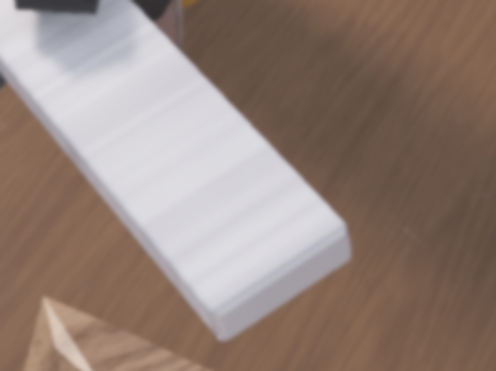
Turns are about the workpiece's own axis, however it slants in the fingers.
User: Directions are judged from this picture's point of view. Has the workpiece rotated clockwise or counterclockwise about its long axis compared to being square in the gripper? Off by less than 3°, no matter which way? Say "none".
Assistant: counterclockwise
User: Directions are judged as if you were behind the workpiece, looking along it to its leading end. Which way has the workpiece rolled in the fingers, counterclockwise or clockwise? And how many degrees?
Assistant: 12° clockwise
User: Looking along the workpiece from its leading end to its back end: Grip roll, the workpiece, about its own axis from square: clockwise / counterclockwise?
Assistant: counterclockwise
